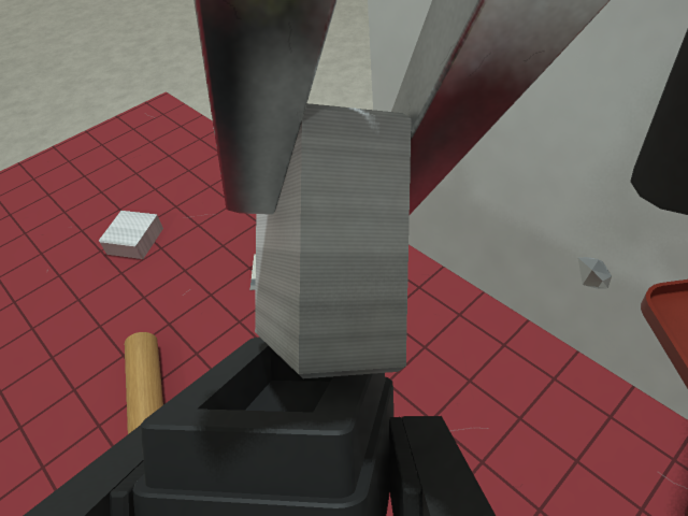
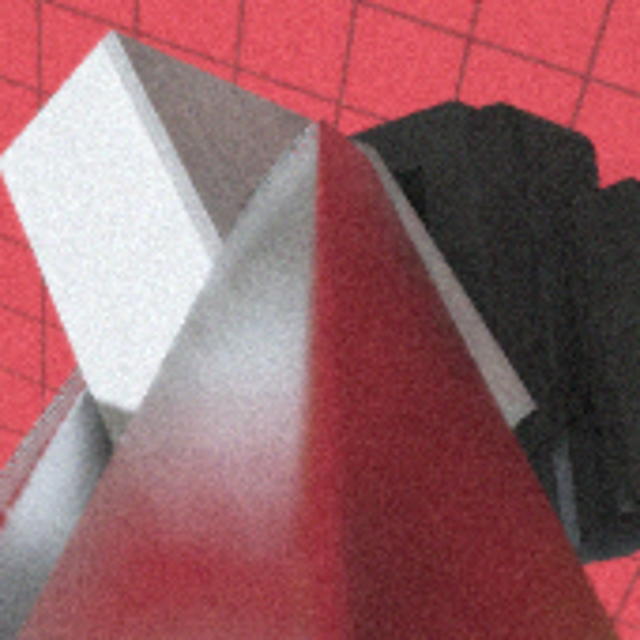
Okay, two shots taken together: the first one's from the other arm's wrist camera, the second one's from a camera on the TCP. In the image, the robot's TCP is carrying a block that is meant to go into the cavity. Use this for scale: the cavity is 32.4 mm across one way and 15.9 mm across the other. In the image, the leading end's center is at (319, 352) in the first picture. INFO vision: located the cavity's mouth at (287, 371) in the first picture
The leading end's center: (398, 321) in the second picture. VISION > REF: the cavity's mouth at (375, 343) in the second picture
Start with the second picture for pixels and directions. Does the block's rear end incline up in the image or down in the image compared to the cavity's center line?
Up

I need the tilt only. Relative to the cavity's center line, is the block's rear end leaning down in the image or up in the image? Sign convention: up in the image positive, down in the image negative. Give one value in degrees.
5

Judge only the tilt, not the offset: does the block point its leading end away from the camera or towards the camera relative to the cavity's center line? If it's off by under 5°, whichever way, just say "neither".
neither

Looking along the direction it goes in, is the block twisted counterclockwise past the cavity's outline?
Yes.

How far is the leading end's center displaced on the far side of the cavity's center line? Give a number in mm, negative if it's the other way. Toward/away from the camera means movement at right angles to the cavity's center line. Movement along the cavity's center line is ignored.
-4.8

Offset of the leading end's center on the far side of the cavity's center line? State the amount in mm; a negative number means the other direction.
-4.8
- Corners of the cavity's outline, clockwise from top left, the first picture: (196, 409), (269, 344), (351, 344), (313, 412)
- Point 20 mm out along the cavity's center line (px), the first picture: (280, 246)
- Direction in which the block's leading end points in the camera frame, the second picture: [0.56, 0.19, 0.80]
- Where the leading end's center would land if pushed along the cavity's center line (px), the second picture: (416, 323)
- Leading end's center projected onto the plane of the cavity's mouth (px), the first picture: (320, 369)

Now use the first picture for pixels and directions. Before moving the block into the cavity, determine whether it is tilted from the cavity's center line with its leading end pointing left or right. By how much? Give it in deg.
Left, 3°

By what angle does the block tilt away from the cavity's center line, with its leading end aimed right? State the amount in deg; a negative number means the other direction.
-3
